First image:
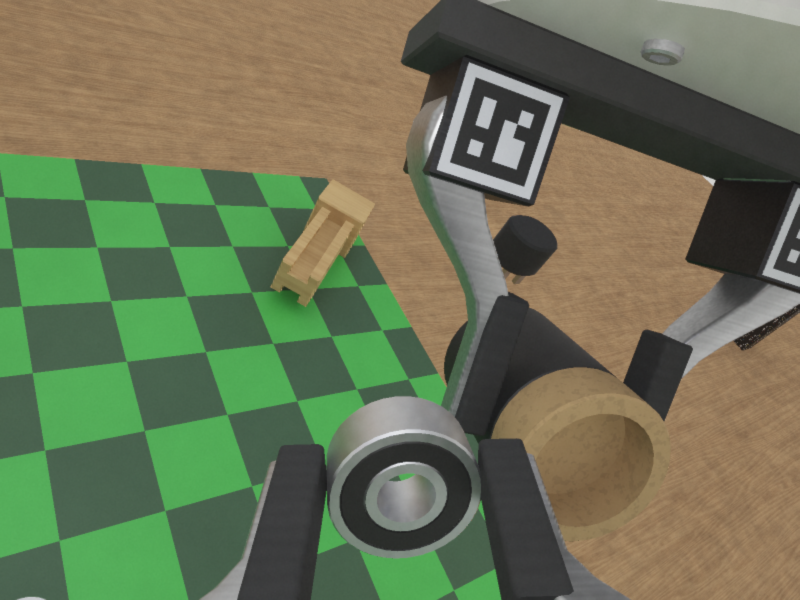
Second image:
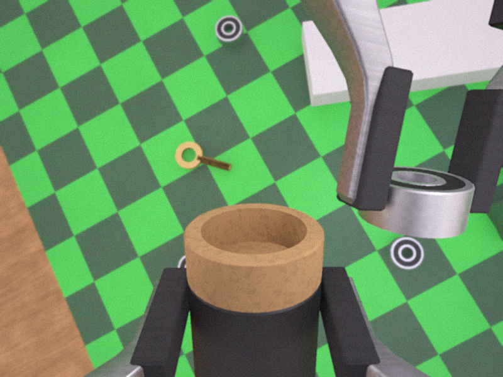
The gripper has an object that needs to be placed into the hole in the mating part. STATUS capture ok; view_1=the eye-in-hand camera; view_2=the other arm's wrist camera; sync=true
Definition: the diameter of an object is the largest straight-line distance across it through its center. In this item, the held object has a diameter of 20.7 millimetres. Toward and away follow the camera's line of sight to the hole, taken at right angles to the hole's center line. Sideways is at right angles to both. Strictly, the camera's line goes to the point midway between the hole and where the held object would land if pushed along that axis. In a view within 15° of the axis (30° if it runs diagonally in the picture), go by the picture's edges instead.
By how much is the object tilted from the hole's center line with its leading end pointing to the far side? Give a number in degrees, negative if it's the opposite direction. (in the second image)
-2.3
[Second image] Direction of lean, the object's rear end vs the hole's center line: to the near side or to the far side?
Far side
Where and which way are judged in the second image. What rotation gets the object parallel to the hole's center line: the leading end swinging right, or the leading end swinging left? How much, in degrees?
Right, 1.4°
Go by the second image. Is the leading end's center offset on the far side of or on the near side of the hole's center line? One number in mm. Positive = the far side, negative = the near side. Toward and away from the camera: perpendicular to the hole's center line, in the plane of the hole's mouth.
+11
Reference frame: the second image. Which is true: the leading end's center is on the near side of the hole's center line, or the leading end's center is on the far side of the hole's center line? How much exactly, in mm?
Far side, 11 mm
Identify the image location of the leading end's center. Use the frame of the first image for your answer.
(398, 458)
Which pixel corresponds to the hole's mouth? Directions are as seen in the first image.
(592, 472)
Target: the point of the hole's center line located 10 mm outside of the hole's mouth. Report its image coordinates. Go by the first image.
(626, 514)
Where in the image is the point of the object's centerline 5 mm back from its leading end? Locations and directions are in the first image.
(402, 481)
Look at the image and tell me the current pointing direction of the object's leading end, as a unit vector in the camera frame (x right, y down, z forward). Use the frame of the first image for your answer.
[-0.14, -0.35, 0.93]
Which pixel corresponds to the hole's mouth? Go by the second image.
(253, 228)
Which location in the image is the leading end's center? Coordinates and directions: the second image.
(408, 217)
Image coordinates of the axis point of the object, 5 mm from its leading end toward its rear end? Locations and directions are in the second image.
(412, 194)
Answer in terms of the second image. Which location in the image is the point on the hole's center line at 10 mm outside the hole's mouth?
(253, 180)
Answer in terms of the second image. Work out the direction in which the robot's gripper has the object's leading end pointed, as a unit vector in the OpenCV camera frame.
[-0.02, 0.96, 0.29]
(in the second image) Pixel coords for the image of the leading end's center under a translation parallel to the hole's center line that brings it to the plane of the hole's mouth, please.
(408, 220)
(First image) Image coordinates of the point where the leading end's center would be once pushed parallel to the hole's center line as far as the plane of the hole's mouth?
(397, 456)
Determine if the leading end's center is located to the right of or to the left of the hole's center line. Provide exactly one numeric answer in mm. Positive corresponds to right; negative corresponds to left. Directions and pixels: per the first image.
-25
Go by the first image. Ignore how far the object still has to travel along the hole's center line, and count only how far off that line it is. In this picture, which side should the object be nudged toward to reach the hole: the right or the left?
It should be nudged toward the right.
